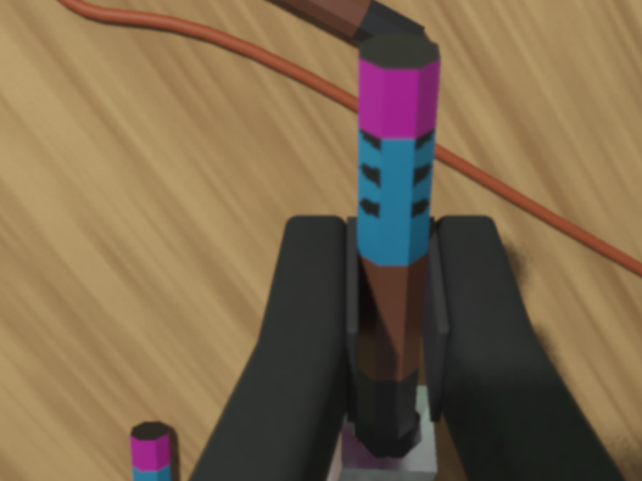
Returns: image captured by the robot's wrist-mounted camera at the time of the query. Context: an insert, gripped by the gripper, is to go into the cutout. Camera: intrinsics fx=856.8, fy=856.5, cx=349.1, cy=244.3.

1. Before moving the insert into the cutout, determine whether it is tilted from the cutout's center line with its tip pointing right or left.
right
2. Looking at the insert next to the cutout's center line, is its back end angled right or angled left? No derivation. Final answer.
left
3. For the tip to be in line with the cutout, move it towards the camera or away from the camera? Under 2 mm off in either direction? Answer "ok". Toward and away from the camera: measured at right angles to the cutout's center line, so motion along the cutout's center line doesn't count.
ok
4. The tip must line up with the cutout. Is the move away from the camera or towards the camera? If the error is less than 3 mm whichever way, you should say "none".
none
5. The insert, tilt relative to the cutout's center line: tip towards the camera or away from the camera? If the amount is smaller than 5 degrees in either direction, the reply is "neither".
towards
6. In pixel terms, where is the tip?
(384, 416)
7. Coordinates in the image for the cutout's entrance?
(387, 425)
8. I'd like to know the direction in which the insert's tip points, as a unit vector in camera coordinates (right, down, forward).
[0.00, 0.78, 0.62]
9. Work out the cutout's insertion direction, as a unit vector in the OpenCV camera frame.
[-0.13, 0.61, 0.78]
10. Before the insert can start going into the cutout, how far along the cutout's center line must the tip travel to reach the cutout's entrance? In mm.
1.5 mm
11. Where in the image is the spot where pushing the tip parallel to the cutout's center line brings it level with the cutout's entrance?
(383, 420)
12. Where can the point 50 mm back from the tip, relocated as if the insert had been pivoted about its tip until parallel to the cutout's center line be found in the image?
(457, 212)
